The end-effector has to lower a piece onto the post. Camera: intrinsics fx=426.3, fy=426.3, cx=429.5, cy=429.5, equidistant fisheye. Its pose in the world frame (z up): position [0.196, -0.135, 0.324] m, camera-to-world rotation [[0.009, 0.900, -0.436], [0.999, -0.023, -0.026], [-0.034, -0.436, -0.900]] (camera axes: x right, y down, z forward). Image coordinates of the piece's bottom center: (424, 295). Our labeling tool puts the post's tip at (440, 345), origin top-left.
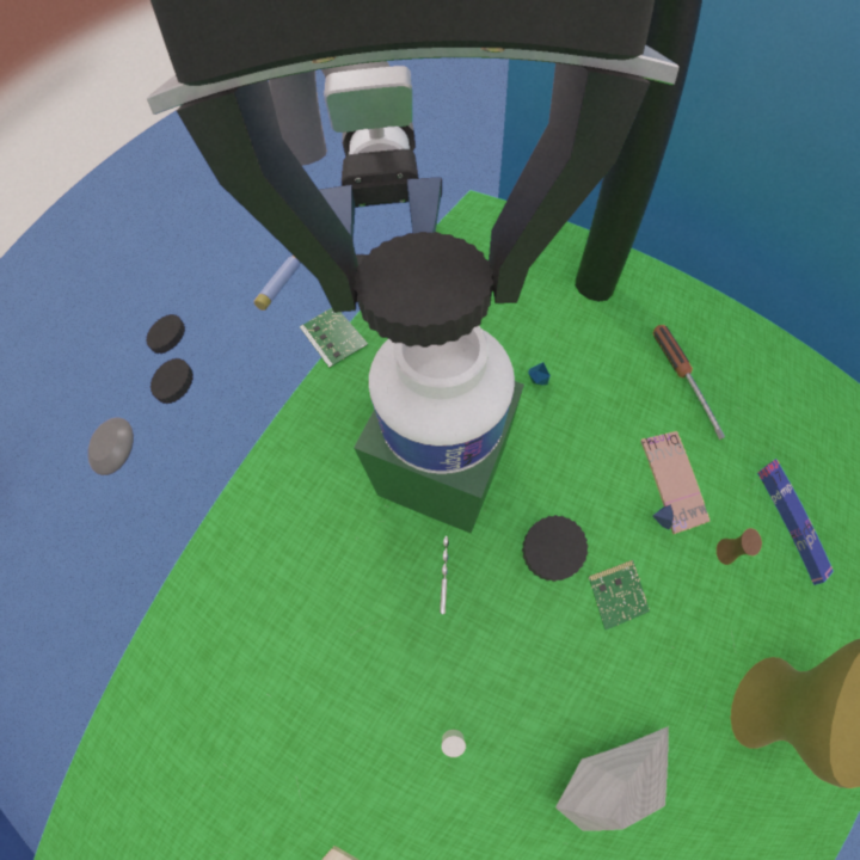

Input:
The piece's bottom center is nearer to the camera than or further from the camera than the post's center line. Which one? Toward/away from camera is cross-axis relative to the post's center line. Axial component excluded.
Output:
nearer
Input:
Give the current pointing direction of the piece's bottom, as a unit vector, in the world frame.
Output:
[0.00, 0.00, -1.00]
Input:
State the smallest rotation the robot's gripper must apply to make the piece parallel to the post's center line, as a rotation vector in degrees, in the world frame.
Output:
[0, 0, 0]
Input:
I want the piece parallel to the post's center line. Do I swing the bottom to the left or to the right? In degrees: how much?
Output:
0°
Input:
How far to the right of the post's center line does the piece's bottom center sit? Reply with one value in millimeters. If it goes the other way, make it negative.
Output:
-5.9
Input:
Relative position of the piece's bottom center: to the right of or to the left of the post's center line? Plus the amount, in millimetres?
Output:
5.9 mm left
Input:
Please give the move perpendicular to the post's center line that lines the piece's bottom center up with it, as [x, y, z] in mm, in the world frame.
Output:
[-6.5, 5.8, 0.0]
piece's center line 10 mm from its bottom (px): (423, 276)
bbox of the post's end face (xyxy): [395, 311, 486, 384]
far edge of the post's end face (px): (439, 311)
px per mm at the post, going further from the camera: 1.7
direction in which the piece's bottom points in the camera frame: [0.03, 0.44, 0.90]
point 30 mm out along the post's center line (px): (439, 302)
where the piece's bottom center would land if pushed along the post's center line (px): (428, 357)
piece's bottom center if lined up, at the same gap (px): (439, 282)
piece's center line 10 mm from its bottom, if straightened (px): (423, 276)
